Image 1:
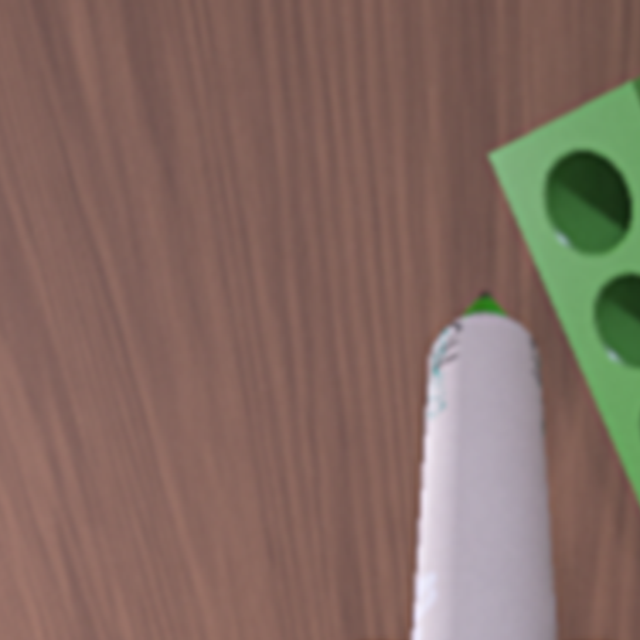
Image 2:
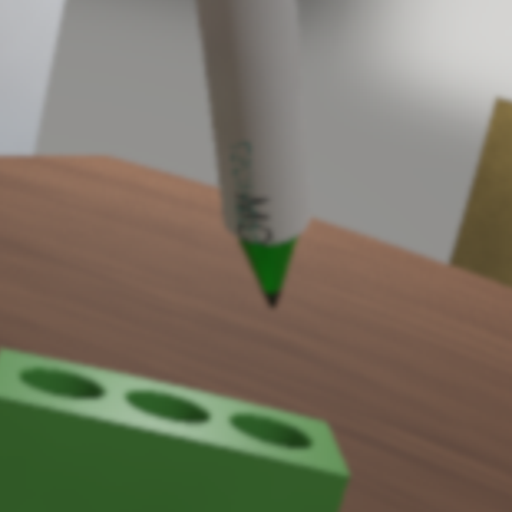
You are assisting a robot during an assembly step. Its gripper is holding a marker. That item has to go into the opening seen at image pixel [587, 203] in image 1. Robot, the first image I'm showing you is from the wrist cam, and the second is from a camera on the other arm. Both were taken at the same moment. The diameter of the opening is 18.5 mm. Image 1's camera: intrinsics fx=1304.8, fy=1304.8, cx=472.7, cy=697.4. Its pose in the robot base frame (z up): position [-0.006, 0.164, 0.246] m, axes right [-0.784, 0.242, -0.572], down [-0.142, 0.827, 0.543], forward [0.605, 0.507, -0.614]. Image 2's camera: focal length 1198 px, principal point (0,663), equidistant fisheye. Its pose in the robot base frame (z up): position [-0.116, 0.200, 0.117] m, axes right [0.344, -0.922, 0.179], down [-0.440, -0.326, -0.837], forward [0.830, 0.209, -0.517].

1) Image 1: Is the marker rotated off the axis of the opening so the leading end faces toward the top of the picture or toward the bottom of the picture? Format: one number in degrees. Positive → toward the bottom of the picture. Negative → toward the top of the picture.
-21.7
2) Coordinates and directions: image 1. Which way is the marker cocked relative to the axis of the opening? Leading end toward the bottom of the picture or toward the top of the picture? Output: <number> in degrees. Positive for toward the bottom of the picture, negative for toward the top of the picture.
-21.7
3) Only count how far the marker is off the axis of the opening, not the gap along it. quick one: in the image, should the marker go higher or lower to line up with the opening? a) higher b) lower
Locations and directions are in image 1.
a
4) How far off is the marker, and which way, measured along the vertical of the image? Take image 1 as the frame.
4.3 mm toward the bottom
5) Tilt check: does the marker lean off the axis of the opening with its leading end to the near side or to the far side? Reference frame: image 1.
Far side
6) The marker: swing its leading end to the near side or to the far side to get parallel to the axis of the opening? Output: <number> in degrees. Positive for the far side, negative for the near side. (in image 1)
-27.6
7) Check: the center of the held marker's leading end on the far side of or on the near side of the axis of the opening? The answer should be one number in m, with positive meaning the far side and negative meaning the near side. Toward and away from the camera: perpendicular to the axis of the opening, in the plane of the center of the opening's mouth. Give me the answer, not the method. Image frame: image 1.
0.0100
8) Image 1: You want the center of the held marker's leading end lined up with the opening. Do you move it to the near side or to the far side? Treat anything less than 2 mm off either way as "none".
Near side
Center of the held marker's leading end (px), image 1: (485,295)
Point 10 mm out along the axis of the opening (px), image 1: (558,221)
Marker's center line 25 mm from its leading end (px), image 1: (485,366)
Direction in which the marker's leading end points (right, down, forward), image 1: [0.01, -0.68, 0.73]
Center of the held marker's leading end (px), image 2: (272,305)
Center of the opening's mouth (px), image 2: (271,430)
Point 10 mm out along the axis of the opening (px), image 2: (283,388)
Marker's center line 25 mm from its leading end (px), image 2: (266,215)
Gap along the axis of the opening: 0.0251 m
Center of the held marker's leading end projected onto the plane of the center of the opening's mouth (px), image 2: (244,411)
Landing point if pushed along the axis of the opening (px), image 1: (560,248)
